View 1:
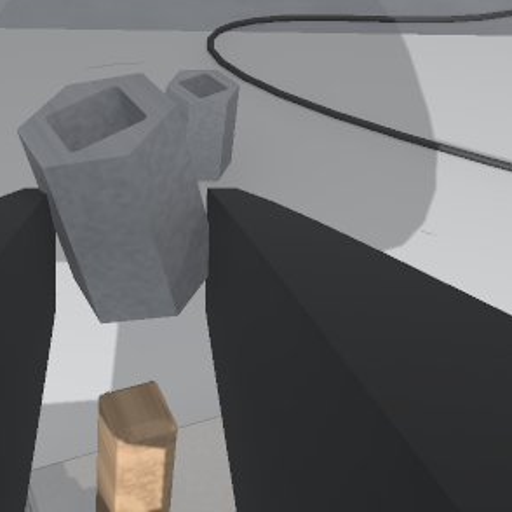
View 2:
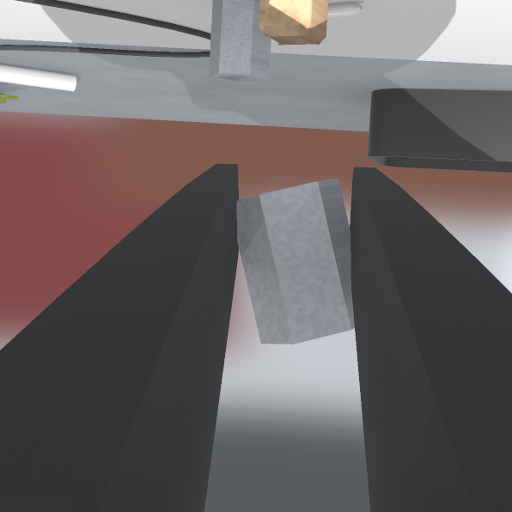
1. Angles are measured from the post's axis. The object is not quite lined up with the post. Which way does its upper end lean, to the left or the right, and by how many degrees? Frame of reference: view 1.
To the left, 16°
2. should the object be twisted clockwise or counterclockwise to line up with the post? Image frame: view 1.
clockwise
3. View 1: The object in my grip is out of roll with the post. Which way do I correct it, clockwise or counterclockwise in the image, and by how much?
Clockwise, by 4°.
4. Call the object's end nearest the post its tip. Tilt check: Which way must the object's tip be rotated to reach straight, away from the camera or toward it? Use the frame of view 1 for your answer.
The tip must be rotated 2° toward the camera.
